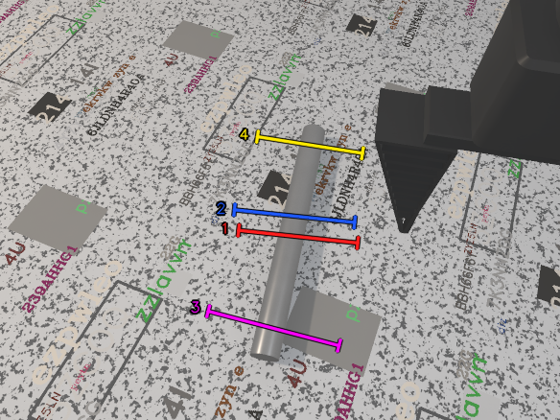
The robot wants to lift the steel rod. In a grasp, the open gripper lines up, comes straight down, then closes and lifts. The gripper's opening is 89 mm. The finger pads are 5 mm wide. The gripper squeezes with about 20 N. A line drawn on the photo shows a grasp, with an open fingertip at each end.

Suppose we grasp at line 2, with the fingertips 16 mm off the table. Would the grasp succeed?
No.
